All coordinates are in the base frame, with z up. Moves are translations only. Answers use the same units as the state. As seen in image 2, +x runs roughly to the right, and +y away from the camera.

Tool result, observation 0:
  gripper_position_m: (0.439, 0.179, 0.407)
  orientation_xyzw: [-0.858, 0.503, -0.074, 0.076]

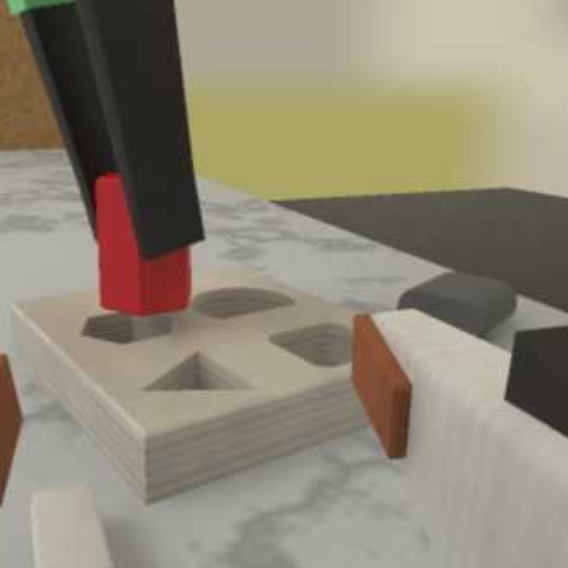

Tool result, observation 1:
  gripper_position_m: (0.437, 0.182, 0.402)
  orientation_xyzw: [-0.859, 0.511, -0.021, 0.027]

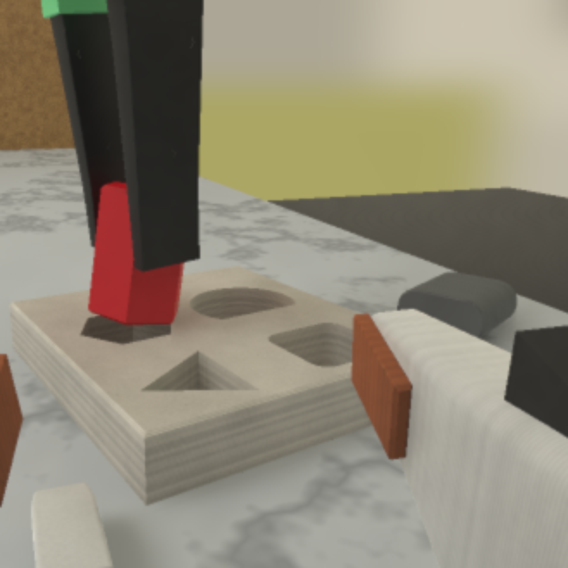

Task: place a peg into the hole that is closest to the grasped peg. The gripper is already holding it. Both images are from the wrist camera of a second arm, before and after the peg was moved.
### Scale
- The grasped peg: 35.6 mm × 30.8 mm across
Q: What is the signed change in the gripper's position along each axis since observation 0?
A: (-0.002, 0.003, -0.005)
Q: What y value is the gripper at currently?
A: 0.182 m
